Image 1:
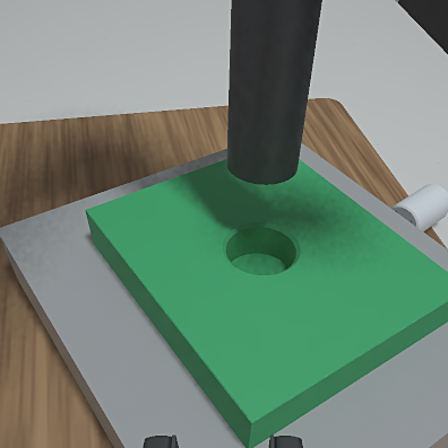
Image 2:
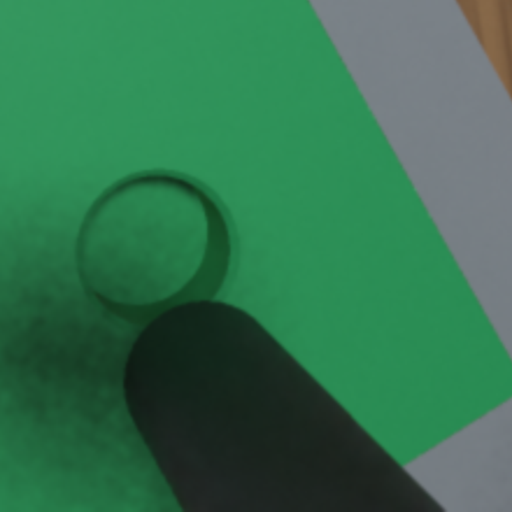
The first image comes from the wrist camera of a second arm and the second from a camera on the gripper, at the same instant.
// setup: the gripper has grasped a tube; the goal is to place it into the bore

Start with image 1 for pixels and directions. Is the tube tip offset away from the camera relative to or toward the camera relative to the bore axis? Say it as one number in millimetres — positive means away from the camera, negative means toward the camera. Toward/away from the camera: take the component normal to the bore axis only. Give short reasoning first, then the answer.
Image 1: tip at (262,164), bore at (261,247)
Image 2: tip at (203,381), bore at (158,252)
Let g be the gap along the axis, d the offset away from image 1's camera, and s the offset to the right in image 1
s ≈ -3.3 mm
In image 1 it looks 37.6 mm out along the axis: 0.74 g + 0.67 d + 0.01 s = 37.6
In image 2 it looks 12.4 mm across the axis (down is positive): 0.84 d + 0.55 s = 12.4
Solving: g = 35.5 mm, d = 16.9 mm
=> 16.9

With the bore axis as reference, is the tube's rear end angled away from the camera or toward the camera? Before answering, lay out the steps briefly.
If it were straight, the tube would be seen about 57° from end-on
It's seen about 59° from end-on
Its rear end leans 59 - 57 = 2° away from the camera, so its tip points toward the camera
=> Away
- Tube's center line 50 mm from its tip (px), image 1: (272,49)
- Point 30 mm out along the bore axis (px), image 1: (266,197)
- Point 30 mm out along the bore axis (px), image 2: (194,287)
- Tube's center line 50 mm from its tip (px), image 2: (289,495)
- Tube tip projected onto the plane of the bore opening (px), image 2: (159,329)
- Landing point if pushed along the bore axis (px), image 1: (256,224)
